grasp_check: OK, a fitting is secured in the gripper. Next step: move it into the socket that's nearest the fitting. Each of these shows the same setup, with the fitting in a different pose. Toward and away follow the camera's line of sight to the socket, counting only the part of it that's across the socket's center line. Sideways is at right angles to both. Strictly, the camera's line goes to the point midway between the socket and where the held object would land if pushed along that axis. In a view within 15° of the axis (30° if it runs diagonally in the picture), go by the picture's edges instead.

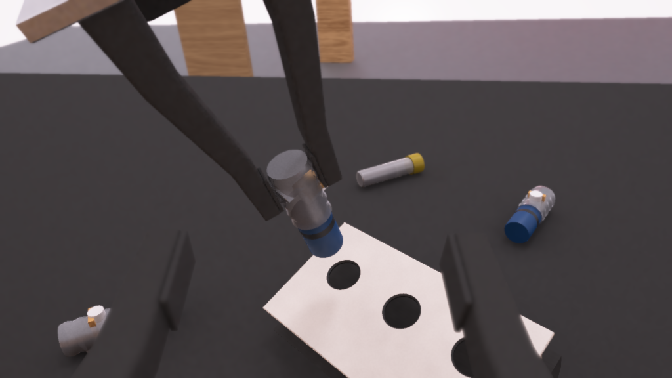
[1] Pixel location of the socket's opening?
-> (343, 274)
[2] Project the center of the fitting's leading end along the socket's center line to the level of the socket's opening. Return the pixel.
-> (344, 279)

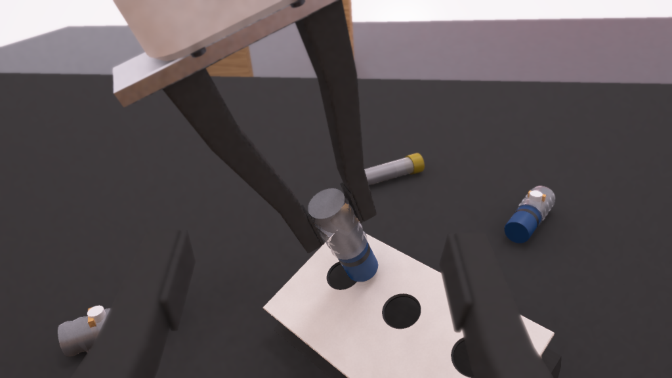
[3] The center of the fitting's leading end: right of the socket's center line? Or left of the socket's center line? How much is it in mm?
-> 10.5 mm right
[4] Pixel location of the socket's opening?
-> (343, 274)
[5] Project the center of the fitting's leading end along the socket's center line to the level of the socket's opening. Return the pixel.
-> (364, 271)

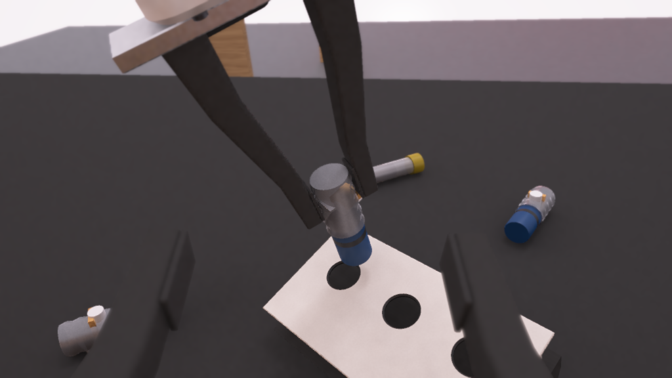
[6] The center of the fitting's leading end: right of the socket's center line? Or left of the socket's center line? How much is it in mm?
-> 10.6 mm right
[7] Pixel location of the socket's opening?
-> (343, 274)
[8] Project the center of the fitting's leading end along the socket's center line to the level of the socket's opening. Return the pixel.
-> (362, 267)

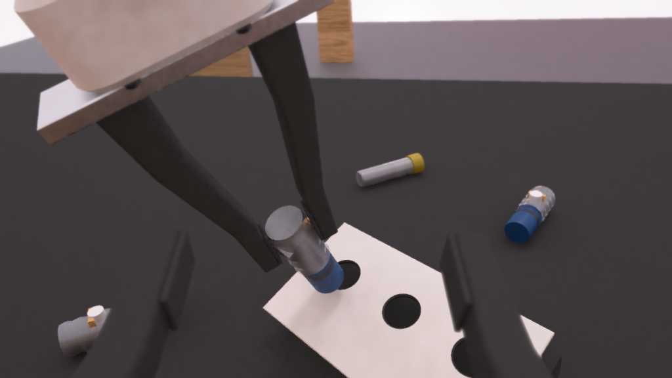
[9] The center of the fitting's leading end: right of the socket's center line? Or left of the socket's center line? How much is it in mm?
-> 7.7 mm left
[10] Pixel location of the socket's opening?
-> (343, 274)
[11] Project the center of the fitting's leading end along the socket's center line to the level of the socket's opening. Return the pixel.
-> (333, 287)
